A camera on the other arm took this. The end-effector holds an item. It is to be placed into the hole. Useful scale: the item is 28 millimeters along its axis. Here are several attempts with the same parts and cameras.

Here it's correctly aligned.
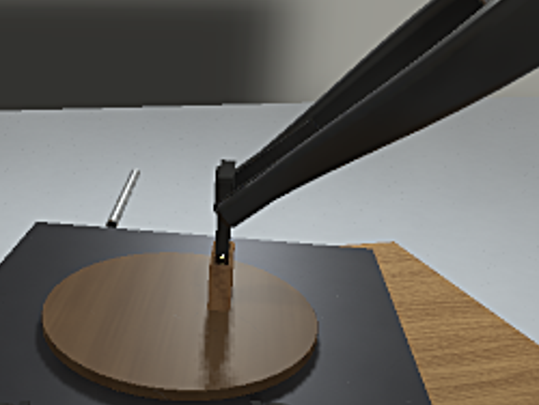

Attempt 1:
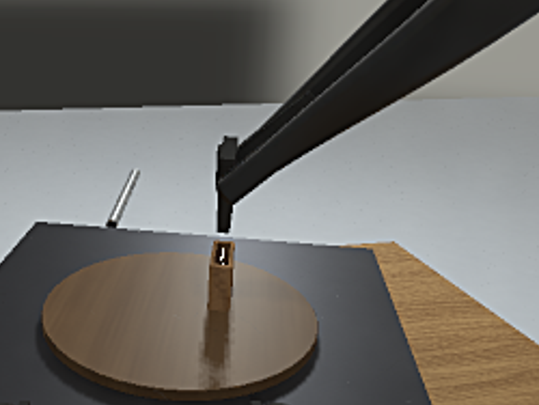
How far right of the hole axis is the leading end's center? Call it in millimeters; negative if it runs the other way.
+0.1
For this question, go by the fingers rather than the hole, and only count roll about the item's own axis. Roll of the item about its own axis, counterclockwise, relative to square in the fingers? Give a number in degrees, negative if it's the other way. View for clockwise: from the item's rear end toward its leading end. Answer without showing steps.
0
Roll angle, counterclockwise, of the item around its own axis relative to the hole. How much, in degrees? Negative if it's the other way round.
-1
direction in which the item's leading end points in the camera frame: [0.00, 0.92, 0.38]

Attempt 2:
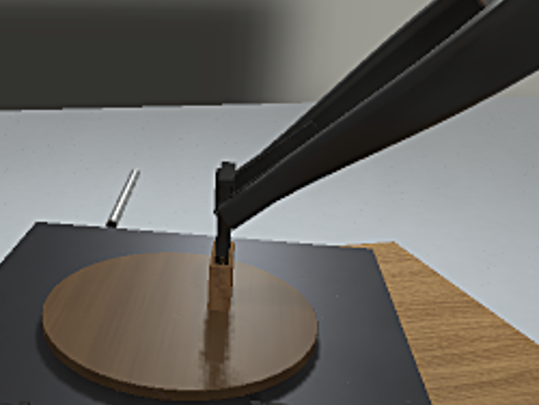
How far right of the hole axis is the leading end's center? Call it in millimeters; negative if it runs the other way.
+0.1
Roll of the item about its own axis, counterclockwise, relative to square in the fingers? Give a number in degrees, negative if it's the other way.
0
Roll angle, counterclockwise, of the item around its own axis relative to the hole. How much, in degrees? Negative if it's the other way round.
0
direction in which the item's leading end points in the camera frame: [-0.02, 0.96, 0.28]

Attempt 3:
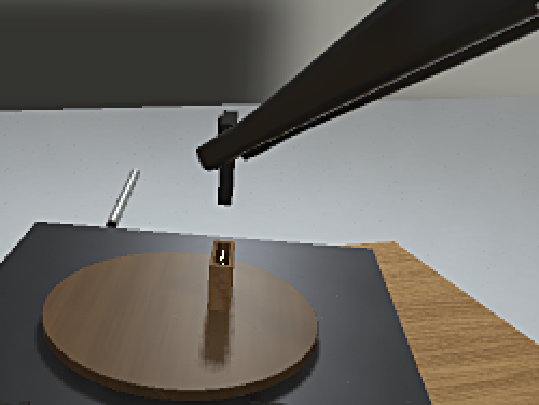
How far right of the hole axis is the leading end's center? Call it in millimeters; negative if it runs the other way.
0.0
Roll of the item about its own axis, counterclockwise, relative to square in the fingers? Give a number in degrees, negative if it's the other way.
+30
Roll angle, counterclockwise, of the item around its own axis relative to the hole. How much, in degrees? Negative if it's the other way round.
0
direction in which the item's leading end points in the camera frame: [-0.01, 0.96, 0.28]

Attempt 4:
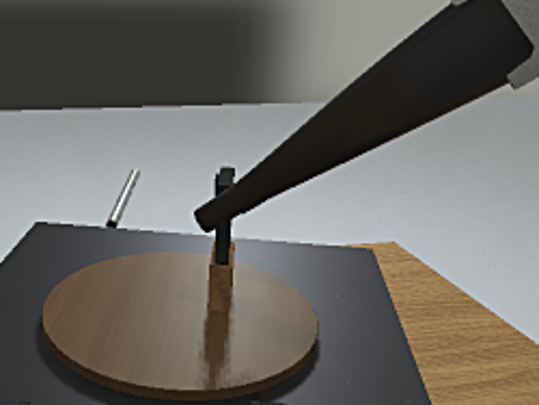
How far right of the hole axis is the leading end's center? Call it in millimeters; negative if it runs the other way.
0.0
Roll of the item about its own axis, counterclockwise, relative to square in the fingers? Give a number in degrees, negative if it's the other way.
+29
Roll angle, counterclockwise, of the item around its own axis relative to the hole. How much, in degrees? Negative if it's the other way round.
0
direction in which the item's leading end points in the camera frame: [-0.01, 0.96, 0.27]

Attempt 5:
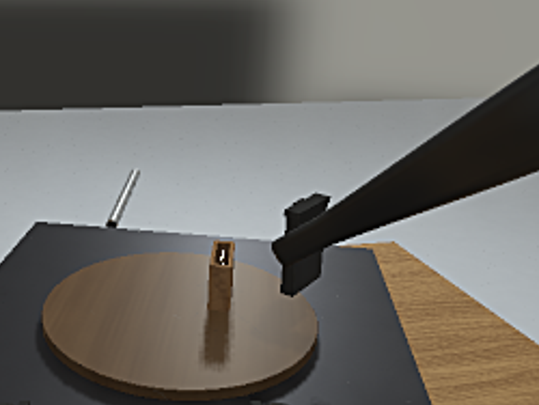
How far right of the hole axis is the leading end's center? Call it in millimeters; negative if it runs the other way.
+26.2
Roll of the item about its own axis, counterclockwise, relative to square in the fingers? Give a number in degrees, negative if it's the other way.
+2
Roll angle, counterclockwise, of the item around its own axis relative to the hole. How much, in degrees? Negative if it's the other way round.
-30
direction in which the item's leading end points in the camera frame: [-0.02, 0.96, 0.27]
